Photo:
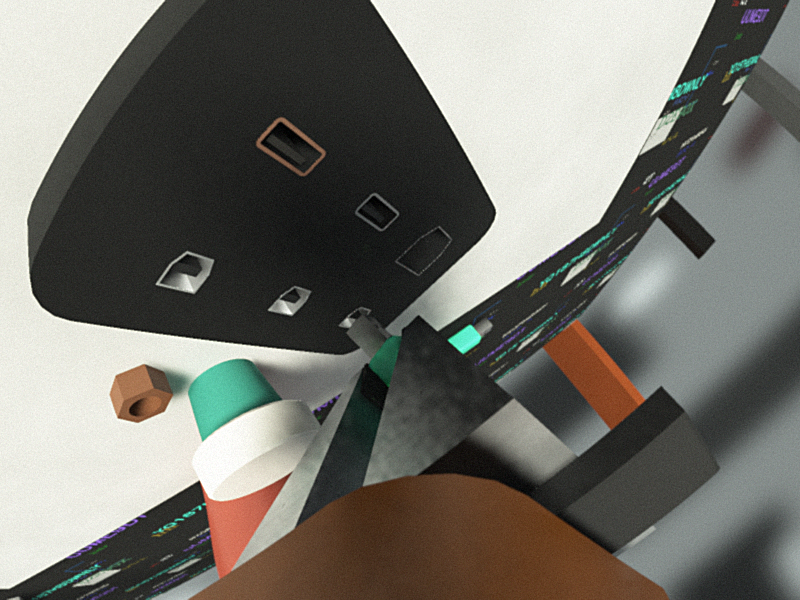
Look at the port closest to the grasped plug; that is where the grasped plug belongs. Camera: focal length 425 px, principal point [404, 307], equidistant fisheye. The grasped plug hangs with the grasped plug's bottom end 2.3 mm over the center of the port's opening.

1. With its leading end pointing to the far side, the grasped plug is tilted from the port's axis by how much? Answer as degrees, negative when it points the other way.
+2.9
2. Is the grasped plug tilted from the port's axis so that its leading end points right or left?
Left
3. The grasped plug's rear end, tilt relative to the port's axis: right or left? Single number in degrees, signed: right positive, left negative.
+8.2
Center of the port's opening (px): [356, 318]
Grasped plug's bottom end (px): [359, 324]
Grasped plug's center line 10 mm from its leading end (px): [381, 345]
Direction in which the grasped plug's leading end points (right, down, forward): [-0.68, -0.62, 0.39]
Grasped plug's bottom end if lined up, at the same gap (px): [360, 323]
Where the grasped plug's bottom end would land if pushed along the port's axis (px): [355, 318]
